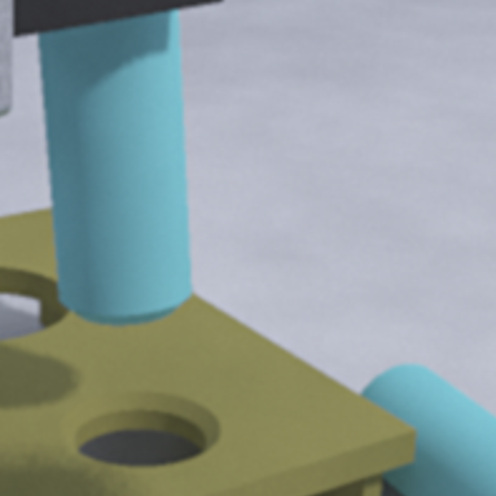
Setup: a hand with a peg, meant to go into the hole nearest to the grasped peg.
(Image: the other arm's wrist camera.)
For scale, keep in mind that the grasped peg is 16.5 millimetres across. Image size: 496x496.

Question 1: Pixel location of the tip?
(126, 308)

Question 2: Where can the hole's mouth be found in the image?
(140, 427)

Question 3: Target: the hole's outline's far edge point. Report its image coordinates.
(140, 397)

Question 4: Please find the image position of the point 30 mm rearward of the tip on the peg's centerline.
(110, 66)

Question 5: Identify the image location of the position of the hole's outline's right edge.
(206, 428)

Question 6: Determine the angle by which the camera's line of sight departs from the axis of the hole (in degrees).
62°

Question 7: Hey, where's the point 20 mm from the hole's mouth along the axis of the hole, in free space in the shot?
(142, 280)

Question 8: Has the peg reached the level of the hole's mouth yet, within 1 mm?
no

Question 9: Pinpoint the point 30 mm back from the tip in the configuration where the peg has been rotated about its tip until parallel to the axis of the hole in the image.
(129, 70)

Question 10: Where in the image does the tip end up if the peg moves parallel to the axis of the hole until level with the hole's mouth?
(125, 410)

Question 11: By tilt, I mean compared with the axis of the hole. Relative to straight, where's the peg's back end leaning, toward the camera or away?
It's leaning away from the camera.

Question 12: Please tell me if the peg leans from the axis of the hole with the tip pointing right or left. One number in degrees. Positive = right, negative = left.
4

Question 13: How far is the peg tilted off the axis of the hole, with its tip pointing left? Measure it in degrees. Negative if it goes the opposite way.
-4

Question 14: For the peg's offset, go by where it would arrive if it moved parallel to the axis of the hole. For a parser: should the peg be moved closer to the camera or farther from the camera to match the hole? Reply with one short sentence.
It should be moved closer to the camera.

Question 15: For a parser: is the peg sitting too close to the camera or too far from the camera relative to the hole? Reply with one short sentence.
It is too far from the camera.
